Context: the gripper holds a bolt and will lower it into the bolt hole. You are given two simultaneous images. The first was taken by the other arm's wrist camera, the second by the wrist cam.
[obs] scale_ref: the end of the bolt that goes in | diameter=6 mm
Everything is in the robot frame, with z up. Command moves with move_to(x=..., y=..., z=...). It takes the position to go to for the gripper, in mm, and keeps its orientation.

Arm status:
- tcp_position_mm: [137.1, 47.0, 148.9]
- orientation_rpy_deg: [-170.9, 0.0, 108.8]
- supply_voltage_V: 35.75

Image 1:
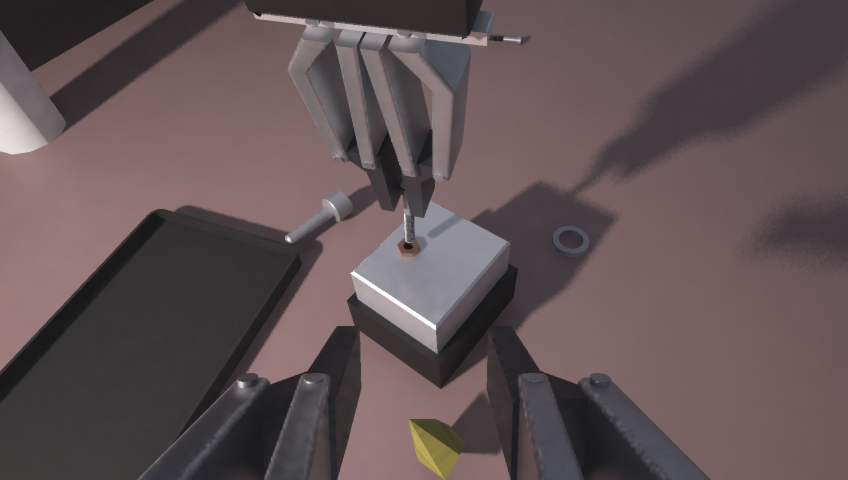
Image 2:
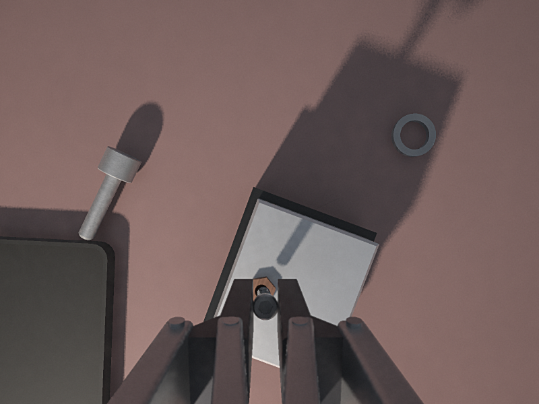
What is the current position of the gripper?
[137.1, 47.0, 148.9]
